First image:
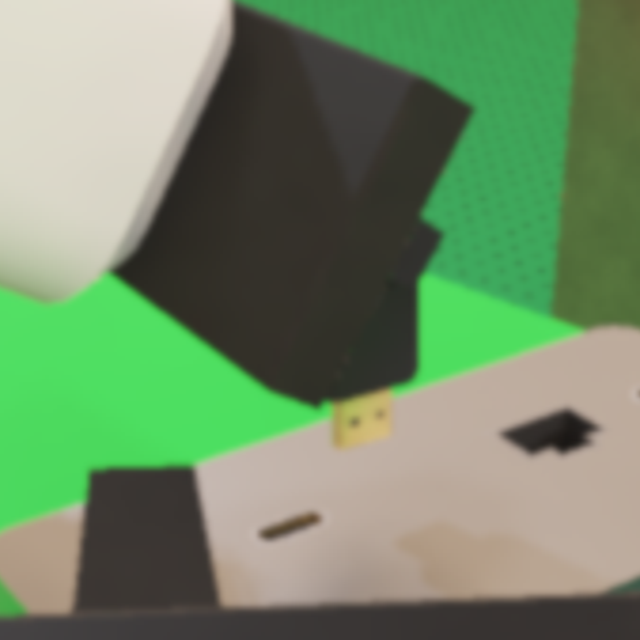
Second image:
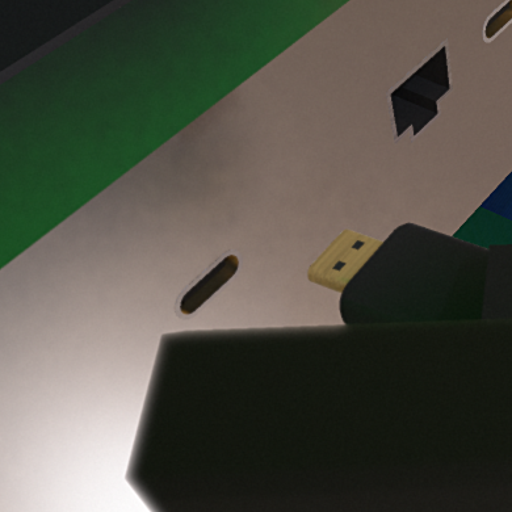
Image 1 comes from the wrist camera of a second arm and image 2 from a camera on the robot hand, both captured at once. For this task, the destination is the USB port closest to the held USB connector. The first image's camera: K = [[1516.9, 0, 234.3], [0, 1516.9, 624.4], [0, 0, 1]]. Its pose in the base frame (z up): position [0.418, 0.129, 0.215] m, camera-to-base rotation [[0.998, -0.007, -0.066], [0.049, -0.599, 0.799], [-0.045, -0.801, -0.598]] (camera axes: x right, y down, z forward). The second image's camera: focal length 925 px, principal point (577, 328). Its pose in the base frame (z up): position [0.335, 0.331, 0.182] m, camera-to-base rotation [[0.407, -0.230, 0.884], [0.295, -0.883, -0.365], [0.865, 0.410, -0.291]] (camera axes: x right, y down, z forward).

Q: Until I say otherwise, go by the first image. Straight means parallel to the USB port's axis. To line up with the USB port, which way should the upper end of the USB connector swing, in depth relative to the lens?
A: Toward the lens
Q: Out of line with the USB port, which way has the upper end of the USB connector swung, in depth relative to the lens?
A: Away from the lens
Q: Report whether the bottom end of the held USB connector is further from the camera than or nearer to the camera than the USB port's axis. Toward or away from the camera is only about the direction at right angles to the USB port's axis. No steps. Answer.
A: Further
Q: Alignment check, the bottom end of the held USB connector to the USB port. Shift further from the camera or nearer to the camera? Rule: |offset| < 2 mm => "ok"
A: Nearer
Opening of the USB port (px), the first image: (290, 526)
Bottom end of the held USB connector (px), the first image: (361, 440)
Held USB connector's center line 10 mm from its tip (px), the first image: (361, 362)
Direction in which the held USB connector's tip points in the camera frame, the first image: [0.04, 0.86, 0.51]
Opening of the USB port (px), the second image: (209, 284)
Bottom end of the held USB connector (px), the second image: (328, 254)
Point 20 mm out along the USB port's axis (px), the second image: (349, 357)
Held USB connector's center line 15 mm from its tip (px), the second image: (435, 293)
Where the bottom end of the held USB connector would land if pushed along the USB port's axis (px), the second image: (272, 227)
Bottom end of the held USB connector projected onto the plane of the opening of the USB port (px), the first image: (361, 500)
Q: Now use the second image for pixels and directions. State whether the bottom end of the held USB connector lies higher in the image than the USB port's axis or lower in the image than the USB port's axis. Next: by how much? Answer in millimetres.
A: Higher, 9.2 mm
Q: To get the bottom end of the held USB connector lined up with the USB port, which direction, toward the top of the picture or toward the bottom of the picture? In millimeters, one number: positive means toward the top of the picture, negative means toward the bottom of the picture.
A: -9.2
